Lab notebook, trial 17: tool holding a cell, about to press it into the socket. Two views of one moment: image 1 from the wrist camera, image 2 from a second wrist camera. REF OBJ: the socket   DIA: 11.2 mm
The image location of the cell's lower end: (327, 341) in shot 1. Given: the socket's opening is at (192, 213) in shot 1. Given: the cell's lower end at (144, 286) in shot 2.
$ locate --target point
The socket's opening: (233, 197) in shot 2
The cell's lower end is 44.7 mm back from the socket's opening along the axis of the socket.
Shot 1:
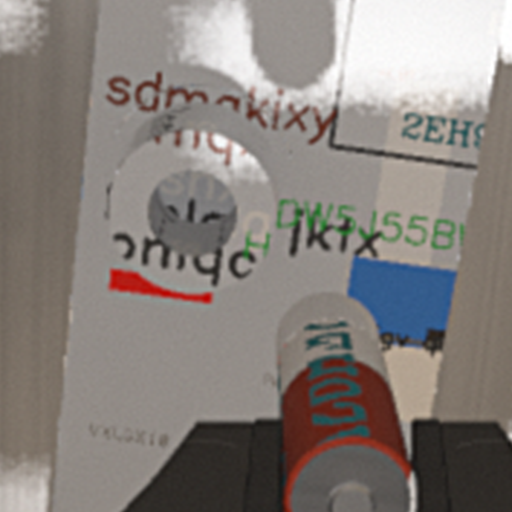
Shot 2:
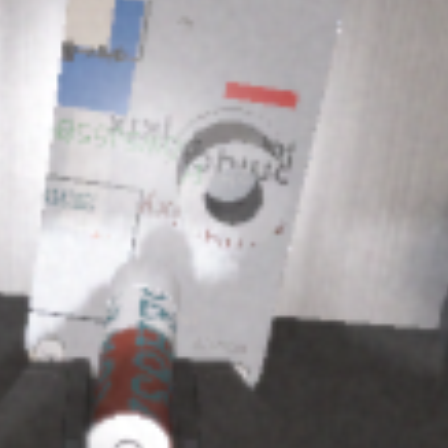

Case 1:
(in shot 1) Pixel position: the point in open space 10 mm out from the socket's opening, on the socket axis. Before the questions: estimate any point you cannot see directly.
(186, 237)
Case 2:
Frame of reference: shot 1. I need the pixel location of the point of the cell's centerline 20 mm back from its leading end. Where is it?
(336, 403)
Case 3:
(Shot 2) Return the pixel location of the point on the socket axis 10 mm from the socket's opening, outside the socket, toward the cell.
(237, 214)
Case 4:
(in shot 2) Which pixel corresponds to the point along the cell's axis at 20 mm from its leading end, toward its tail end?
(138, 350)
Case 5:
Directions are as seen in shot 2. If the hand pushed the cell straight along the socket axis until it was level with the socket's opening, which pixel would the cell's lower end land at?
(145, 195)
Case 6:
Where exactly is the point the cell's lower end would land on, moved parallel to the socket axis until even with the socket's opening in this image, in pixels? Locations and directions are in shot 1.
(325, 215)
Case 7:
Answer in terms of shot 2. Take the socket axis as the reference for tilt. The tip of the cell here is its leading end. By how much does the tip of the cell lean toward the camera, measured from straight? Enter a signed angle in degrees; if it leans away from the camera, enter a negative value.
3.7°
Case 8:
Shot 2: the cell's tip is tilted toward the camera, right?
yes
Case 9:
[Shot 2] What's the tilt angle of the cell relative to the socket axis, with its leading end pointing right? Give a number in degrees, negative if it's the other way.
+2.7
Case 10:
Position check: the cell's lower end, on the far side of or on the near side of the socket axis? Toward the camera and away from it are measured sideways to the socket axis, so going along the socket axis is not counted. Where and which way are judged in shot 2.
near side
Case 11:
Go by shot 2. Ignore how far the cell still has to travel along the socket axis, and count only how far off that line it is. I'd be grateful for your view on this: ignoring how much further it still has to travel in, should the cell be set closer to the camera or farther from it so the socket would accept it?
farther
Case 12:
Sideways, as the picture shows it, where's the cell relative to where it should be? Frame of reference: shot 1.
Too far right
